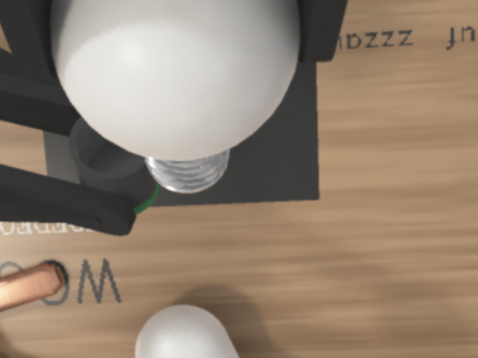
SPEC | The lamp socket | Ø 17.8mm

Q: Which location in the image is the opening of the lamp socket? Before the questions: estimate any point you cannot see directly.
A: (111, 140)

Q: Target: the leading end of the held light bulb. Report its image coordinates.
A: (187, 157)

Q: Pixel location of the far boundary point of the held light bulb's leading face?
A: (182, 125)

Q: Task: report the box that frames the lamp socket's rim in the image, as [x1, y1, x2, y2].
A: [74, 108, 148, 173]

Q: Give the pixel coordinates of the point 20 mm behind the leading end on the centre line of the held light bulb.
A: (182, 103)

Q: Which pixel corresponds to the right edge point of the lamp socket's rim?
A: (148, 135)

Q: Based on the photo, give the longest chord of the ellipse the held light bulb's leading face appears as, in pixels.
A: 76

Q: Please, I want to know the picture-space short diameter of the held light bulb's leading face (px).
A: 67

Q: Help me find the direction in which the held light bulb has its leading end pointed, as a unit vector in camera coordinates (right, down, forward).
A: [0.03, 0.34, 0.94]

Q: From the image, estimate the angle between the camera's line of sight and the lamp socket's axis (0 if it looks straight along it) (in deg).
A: 31

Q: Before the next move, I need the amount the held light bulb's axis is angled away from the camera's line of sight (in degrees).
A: 29

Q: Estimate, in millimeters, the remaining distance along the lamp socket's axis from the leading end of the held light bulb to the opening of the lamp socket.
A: 28.1 mm

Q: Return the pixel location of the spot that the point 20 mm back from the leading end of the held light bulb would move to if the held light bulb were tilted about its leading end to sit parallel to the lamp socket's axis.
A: (184, 103)

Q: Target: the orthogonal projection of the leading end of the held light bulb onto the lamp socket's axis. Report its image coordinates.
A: (96, 72)

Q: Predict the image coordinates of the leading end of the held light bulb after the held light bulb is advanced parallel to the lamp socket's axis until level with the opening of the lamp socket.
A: (191, 216)

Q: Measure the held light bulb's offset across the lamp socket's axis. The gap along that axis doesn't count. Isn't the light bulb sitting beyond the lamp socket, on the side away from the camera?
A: No

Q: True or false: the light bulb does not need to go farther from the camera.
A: False

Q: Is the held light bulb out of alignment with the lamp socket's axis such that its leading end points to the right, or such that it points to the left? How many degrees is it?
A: 1 degree right

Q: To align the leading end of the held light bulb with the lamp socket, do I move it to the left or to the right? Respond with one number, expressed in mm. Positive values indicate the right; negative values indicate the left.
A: -15.9

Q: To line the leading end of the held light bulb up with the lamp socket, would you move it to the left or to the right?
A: left
